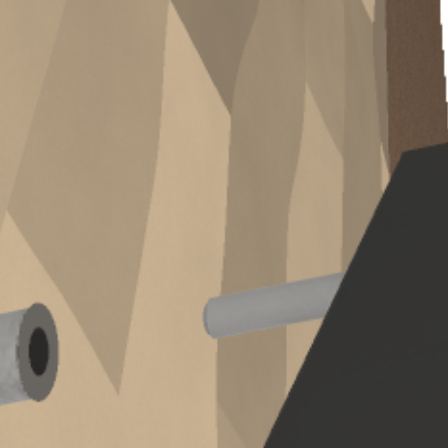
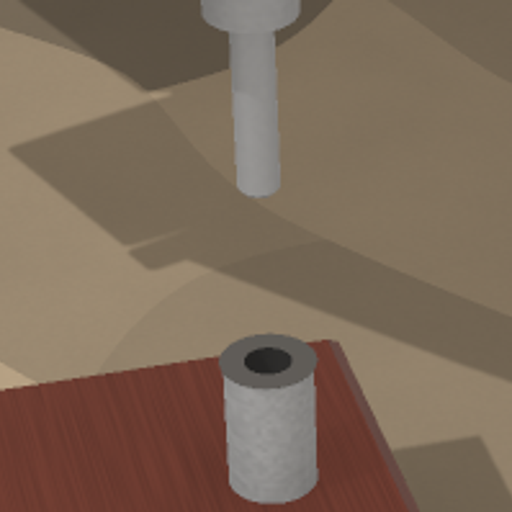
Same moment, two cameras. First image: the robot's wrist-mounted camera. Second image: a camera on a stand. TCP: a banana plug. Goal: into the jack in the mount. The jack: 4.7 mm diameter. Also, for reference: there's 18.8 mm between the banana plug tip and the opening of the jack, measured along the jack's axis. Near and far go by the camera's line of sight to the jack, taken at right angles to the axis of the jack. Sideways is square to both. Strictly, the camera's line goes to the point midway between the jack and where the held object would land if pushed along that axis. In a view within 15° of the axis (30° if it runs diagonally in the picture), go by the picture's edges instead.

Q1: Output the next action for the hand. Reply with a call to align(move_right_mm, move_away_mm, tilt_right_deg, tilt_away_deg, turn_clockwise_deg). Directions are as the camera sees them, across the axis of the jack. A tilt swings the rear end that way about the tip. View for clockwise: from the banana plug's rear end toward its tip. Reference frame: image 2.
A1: align(0.1, -0.1, 0, 0, 0)
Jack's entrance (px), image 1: (38, 351)
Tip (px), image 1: (207, 319)
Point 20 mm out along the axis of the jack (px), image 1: (218, 315)
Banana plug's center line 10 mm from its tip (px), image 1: (298, 301)
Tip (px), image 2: (259, 190)
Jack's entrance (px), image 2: (268, 361)
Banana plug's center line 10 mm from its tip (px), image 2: (254, 93)
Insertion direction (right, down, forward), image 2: [-0.02, 0.77, 0.64]
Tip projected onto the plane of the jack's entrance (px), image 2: (266, 360)
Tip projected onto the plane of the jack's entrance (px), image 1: (38, 352)
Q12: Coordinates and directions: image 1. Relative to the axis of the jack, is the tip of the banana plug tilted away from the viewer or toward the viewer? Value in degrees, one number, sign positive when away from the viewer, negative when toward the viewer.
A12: 0.0
